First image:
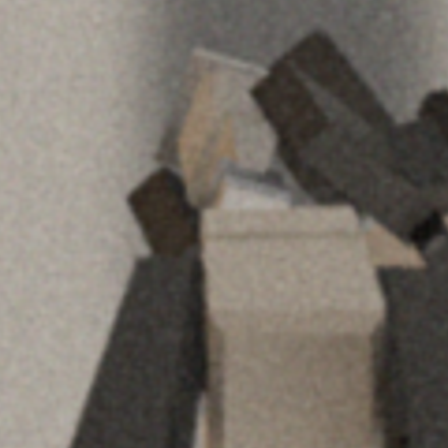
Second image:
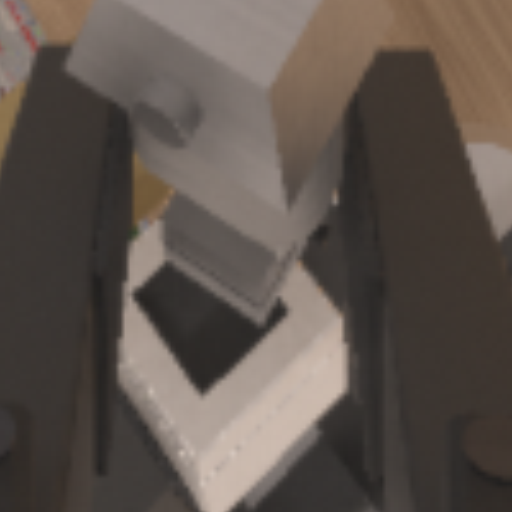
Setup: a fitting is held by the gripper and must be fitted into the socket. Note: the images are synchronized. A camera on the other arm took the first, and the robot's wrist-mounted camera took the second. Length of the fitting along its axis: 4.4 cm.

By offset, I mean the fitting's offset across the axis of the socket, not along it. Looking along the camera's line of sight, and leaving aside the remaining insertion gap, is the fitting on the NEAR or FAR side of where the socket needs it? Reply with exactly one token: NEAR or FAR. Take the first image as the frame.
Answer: FAR

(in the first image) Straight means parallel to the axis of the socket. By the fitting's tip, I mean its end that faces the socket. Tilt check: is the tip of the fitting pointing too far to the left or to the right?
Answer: right

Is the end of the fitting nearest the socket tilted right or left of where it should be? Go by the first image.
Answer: right

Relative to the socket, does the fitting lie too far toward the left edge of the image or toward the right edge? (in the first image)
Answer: It lies too far toward the left edge.

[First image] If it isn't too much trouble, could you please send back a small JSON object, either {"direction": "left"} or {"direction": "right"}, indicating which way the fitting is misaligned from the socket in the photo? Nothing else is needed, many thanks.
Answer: {"direction": "left"}

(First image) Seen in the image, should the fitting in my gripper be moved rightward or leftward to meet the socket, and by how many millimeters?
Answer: Rightward, 3 mm

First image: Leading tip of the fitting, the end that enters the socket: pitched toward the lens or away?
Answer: Away
